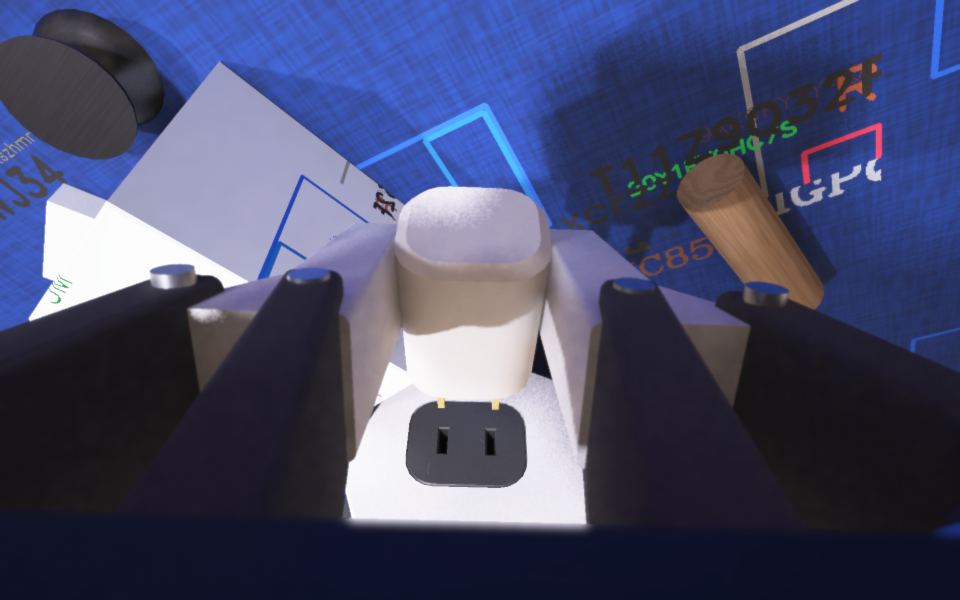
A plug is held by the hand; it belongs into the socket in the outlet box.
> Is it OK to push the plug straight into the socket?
Yes. It's lined up and straight, so slide it straight in.
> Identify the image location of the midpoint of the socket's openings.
(467, 441)
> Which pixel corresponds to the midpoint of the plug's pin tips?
(468, 398)
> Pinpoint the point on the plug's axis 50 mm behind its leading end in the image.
(473, 237)
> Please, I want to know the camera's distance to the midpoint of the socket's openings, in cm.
15.0 cm
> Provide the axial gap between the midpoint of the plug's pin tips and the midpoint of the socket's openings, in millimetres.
20 mm
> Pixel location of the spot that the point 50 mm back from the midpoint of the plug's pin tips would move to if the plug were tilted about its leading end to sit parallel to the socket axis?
(473, 237)
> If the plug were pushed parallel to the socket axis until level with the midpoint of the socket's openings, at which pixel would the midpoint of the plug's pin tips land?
(467, 440)
